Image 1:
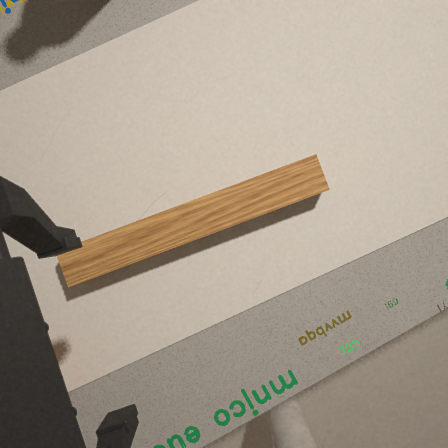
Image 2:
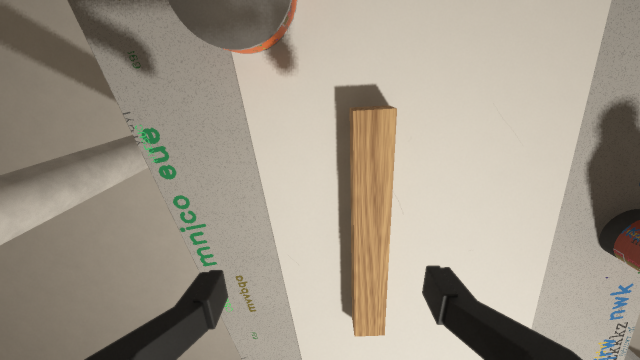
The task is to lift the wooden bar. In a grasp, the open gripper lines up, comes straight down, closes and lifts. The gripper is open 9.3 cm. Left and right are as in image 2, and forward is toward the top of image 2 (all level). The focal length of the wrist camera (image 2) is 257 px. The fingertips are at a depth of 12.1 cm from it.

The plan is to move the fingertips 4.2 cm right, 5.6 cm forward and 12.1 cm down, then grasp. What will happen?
It's held firmly, and lifts cleanly.

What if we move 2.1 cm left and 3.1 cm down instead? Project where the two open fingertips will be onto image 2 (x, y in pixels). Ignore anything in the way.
(209, 244) and (368, 240)

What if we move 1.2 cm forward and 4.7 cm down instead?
(248, 212) and (398, 209)
